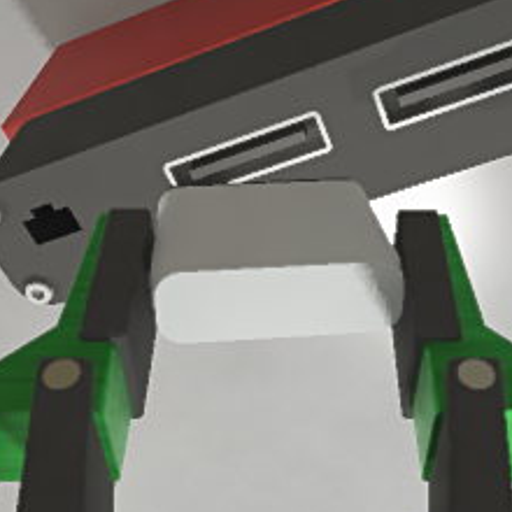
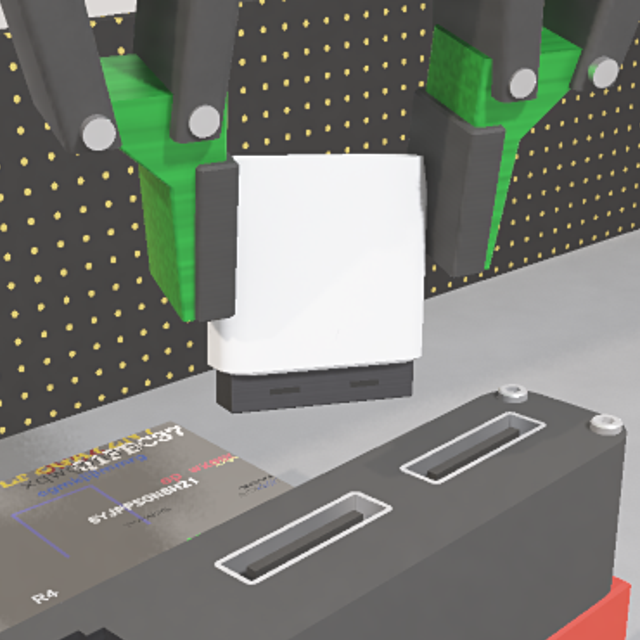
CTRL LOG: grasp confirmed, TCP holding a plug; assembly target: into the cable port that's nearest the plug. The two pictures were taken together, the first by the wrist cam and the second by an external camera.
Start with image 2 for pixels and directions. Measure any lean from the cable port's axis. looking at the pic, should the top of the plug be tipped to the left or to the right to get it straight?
left
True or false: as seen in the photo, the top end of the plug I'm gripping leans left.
False
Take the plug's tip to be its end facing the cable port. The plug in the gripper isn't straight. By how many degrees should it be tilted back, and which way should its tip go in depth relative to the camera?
10°, tip away from the camera
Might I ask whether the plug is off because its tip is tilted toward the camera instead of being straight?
Yes
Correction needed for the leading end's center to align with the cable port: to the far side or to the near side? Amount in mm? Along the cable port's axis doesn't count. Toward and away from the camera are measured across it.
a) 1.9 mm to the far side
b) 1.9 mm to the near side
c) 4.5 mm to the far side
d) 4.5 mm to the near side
d
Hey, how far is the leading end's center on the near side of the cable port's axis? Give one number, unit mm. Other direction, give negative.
-4.5
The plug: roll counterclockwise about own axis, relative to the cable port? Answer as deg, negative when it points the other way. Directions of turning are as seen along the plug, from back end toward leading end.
-21
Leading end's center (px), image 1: (260, 200)
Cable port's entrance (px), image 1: (247, 157)
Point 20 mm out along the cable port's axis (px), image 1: (242, 204)
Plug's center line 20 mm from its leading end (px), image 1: (269, 243)
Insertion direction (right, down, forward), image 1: [0.00, -0.53, 0.85]
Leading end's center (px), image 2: (315, 400)
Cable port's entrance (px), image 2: (306, 535)
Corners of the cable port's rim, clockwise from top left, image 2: (219, 564), (355, 493), (387, 508), (251, 581)
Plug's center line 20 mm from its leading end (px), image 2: (317, 284)
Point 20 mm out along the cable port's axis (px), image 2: (304, 433)
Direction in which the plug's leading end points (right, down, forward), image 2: [-0.01, 0.97, 0.25]
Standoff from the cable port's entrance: 24.1 mm
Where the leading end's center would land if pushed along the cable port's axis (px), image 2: (317, 522)
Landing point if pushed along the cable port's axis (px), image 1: (264, 143)
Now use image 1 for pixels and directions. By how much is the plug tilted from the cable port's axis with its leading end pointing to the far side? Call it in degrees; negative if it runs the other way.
9
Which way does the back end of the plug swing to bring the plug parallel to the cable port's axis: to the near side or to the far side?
Far side
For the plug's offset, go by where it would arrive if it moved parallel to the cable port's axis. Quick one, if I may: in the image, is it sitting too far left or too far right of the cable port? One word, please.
right
